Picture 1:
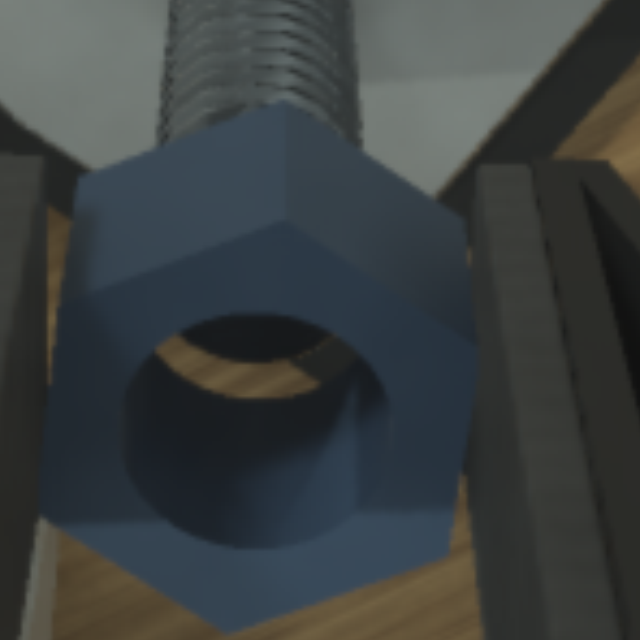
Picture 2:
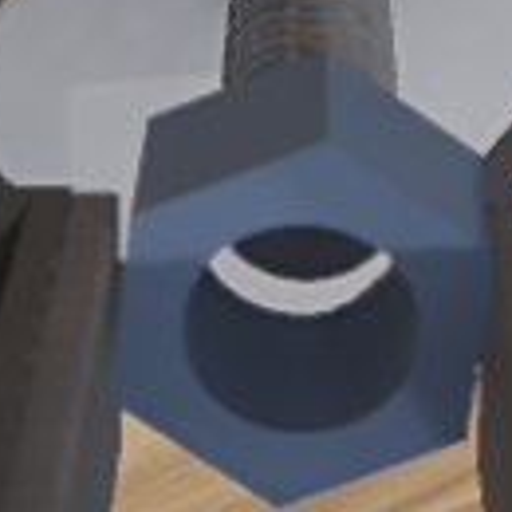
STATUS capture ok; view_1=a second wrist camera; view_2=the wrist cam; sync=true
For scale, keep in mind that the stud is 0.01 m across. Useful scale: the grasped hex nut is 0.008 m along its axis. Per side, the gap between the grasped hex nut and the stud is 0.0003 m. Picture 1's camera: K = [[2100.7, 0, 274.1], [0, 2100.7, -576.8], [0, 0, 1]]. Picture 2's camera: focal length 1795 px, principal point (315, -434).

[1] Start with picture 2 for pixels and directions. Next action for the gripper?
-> It's lined up and straight, so guide it straight on.

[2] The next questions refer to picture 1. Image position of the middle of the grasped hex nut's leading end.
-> (258, 290)

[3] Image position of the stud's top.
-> (255, 271)

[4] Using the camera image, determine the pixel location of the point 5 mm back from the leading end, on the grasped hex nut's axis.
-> (257, 371)

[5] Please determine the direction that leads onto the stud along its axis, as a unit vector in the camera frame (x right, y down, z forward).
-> [0.00, -0.23, 0.97]

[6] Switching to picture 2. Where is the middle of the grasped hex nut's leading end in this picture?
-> (303, 217)

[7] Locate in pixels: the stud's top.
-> (306, 200)

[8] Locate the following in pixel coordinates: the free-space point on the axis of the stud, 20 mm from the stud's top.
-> (301, 499)

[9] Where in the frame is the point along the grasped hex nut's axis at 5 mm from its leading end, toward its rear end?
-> (302, 281)

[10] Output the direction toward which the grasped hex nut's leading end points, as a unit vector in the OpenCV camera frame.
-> [0.00, -0.23, 0.97]

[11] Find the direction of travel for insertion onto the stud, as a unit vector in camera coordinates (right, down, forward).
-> [0.00, -0.23, 0.97]

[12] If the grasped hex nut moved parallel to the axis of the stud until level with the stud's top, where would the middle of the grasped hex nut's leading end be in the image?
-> (303, 201)

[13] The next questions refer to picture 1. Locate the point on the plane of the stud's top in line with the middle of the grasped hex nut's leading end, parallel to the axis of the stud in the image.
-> (258, 270)
